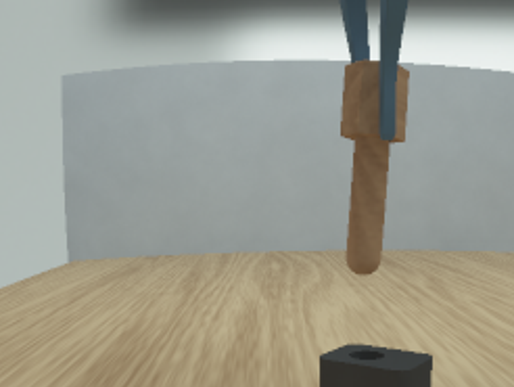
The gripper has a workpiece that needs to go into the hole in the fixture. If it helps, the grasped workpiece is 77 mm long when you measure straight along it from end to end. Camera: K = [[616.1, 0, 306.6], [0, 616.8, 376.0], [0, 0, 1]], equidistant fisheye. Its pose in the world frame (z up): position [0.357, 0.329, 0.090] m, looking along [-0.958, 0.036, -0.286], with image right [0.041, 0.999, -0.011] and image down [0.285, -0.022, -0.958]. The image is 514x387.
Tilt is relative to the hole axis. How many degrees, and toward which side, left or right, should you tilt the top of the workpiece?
4 degrees, left

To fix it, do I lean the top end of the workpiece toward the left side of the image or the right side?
Left side

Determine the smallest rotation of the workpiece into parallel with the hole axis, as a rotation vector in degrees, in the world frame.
[5, 1, 0]

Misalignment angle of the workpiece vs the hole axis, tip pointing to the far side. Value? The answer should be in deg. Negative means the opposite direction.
-2

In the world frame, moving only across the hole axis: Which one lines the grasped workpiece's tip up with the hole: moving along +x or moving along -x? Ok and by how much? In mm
Unclear from this view: somewhere between 2.0 mm -x and 10.0 mm +x. A closer look or another angle would help.

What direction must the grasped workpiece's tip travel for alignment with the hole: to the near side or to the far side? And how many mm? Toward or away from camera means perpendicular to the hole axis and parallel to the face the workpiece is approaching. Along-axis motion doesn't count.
Unclear from this view: probably between 11.0 mm to the near side and 2.0 mm to the far side. I'd look again from closer, or from another side.

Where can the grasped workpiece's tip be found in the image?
(362, 275)

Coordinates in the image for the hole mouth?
(366, 355)

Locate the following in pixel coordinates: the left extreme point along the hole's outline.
(349, 354)

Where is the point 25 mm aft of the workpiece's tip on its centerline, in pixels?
(367, 207)

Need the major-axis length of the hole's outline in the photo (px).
35

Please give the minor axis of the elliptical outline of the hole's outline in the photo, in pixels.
9

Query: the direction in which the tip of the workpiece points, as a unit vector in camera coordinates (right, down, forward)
[-0.07, 0.96, 0.26]

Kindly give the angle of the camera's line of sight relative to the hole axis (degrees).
75

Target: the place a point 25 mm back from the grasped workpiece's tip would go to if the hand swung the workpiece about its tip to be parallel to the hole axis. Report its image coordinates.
(362, 206)

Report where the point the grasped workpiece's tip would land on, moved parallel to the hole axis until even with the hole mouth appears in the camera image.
(361, 351)
